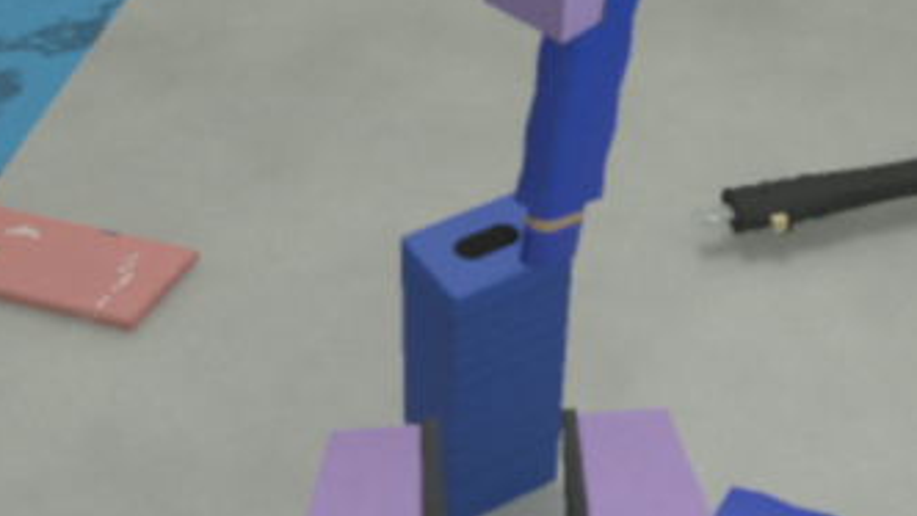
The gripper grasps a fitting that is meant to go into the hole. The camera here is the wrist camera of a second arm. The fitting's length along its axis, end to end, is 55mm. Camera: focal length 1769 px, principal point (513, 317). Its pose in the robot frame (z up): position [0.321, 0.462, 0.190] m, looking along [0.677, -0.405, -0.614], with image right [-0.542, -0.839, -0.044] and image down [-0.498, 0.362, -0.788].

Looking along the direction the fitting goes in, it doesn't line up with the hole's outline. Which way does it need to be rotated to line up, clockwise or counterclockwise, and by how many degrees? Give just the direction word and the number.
clockwise 14
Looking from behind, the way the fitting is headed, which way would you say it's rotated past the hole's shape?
Counterclockwise.
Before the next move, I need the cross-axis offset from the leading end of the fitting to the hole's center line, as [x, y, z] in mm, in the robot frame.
[8.3, 4.4, 1.1]
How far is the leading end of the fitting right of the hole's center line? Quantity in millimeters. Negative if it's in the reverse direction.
8.3
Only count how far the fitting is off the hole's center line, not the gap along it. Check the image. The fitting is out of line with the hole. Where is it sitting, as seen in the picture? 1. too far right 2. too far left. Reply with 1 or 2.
1
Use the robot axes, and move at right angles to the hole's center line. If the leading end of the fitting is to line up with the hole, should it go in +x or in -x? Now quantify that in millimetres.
+x, 8.3 mm
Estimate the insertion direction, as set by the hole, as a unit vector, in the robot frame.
[0.13, 0.00, -0.99]
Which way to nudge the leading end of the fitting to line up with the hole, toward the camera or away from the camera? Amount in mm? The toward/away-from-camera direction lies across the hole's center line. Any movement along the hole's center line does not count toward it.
away, 4.4 mm
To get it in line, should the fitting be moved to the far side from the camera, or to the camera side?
To the far side from the camera, 4.4 mm.
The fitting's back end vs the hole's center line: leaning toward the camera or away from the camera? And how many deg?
away, 16°
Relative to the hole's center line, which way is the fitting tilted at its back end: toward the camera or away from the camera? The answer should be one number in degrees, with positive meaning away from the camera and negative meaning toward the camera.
16
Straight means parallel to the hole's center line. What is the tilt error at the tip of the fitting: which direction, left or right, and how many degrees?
Left, 7°
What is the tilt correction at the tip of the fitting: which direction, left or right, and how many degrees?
Right, 7°
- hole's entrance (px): (487, 241)
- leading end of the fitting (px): (547, 257)
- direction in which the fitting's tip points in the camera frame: [-0.15, 0.87, 0.47]
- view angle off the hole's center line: 48°
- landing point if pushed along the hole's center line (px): (547, 265)
